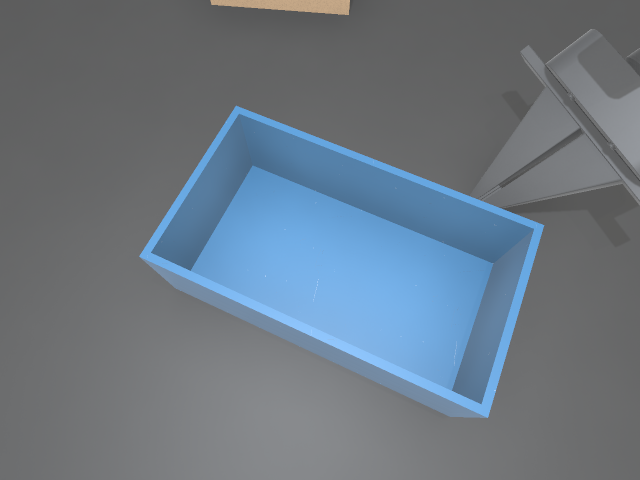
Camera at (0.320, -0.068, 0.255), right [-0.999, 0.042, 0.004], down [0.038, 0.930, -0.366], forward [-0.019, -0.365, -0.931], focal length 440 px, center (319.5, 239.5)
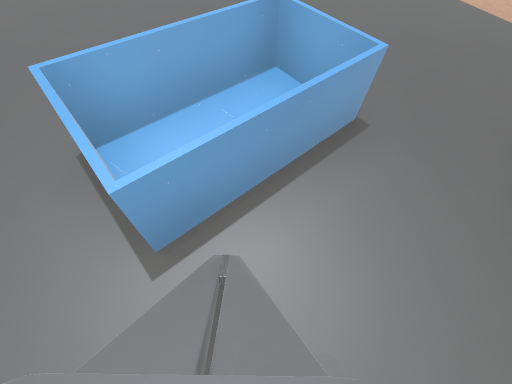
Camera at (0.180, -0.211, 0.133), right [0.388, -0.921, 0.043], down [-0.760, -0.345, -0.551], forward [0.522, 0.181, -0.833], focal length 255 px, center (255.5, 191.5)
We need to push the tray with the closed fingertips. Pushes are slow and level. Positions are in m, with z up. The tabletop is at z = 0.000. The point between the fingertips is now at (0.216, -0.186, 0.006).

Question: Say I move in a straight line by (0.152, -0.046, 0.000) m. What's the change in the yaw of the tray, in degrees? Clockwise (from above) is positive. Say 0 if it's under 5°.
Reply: 0

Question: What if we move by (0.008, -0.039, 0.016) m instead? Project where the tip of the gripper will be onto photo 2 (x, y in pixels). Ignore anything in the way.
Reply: (311, 263)
